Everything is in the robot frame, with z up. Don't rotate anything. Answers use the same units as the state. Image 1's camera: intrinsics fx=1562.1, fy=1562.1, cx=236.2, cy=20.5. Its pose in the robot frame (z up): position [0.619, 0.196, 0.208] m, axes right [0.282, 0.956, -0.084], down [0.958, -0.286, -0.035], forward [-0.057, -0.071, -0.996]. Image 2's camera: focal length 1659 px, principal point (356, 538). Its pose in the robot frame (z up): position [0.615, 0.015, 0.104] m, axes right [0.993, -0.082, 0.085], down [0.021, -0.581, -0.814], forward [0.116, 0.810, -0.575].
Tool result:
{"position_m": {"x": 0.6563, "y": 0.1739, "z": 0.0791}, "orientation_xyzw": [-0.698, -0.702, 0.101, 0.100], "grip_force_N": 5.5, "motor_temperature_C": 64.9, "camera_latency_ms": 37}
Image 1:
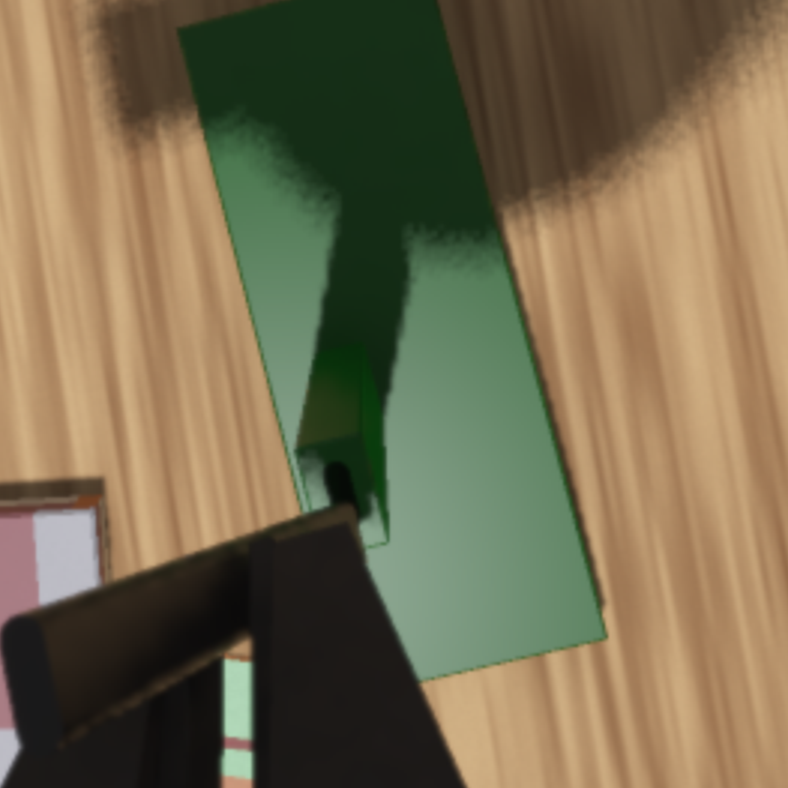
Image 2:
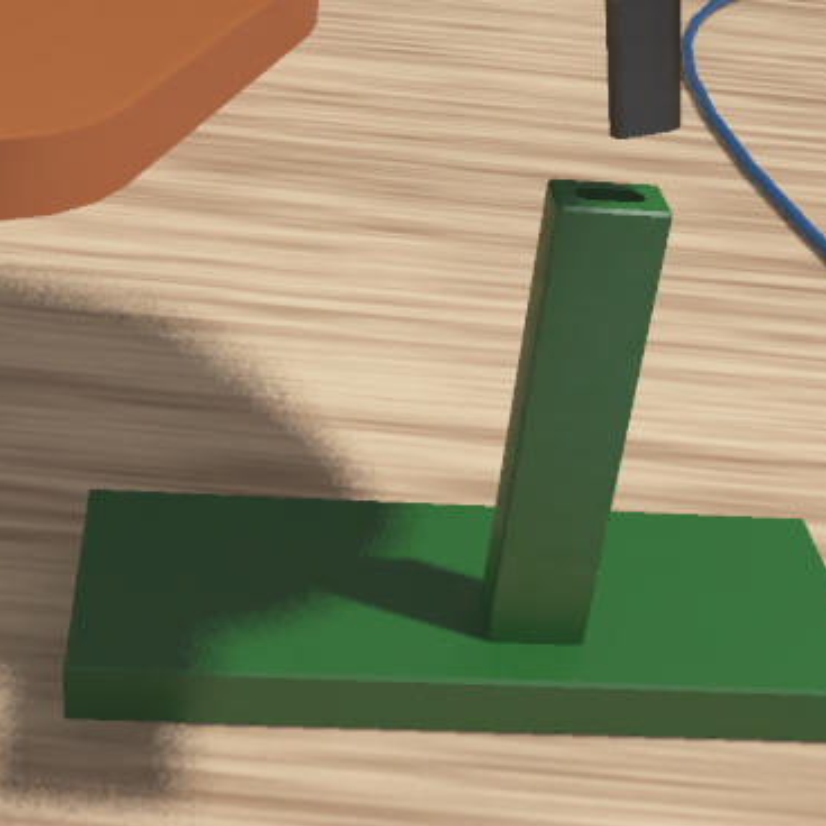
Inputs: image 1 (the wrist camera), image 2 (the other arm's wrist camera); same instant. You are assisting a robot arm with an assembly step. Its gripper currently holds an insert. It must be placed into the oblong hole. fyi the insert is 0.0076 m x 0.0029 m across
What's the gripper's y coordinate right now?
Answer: 0.1739
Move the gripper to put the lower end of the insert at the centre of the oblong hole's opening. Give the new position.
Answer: {"x": 0.6538, "y": 0.1738, "z": 0.0714}
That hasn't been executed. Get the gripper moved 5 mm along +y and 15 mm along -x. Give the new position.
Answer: {"x": 0.6413, "y": 0.1789, "z": 0.0791}
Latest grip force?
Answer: 5.5 N
